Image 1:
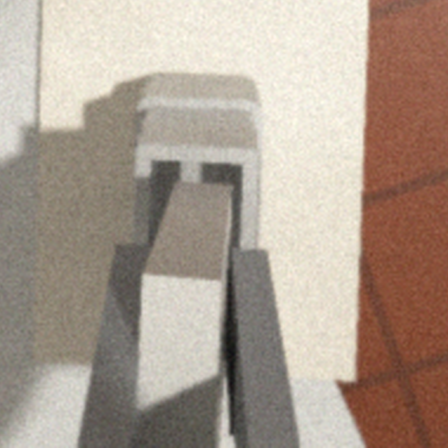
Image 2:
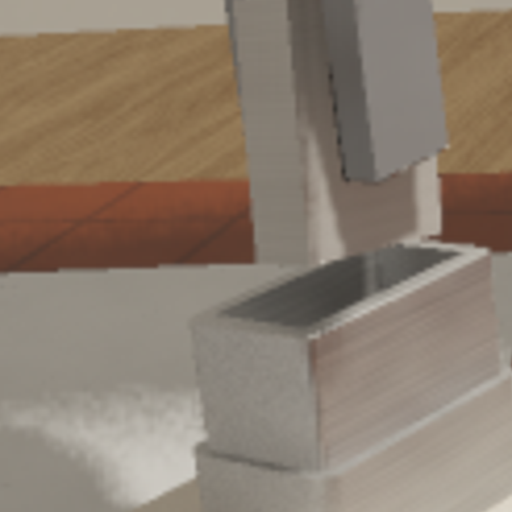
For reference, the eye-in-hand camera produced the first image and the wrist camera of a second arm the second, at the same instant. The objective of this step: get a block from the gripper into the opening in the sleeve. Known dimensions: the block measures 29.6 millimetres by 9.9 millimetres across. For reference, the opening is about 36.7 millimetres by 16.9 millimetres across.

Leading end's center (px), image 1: [200, 270]
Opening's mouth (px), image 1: [193, 261]
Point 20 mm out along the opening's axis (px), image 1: [189, 334]
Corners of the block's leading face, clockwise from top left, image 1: [176, 181], [231, 185], [226, 363], [169, 357]
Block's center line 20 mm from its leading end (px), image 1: [190, 330]
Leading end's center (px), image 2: [352, 248]
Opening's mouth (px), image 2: [343, 282]
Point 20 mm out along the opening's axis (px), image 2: [327, 149]
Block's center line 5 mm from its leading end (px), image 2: [349, 213]
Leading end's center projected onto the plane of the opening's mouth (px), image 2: [356, 280]
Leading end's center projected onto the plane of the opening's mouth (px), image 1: [201, 255]
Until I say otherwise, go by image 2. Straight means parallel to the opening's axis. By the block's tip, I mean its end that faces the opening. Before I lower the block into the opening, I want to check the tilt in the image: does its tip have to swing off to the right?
Yes
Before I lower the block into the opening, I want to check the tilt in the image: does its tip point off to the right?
No
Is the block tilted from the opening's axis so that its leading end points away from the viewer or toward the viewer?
Toward
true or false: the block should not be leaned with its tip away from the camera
false
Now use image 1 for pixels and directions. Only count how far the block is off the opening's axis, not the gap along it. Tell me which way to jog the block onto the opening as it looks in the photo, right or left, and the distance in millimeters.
Left, 1 millimeter
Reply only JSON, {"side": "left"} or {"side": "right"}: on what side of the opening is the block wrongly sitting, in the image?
{"side": "right"}
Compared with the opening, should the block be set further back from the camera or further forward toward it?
Further back
